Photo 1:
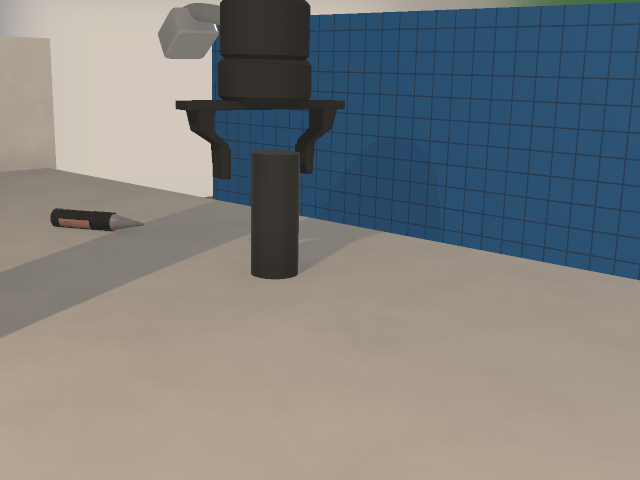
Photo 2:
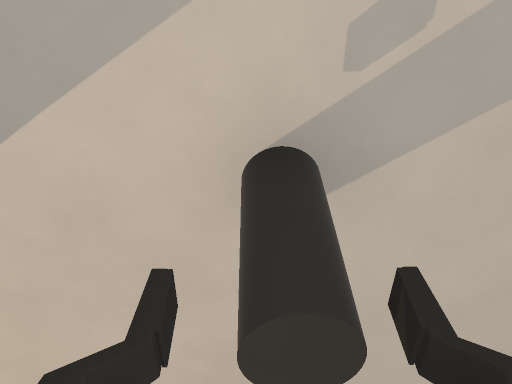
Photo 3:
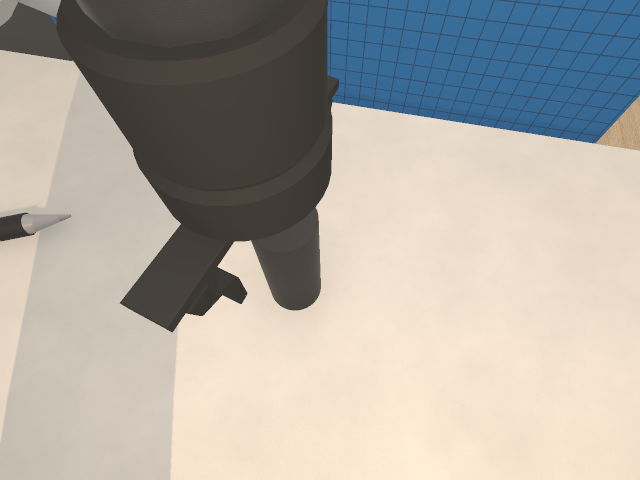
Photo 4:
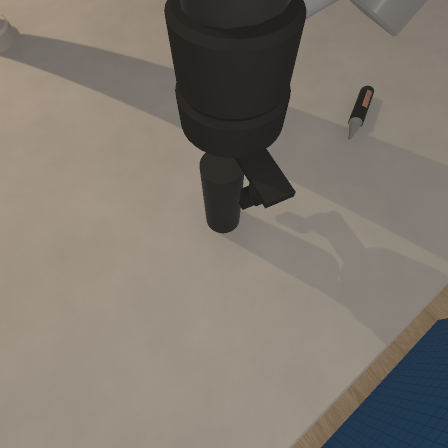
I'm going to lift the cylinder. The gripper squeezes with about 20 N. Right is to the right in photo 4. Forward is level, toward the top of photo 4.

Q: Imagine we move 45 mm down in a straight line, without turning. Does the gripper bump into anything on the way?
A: Yes.
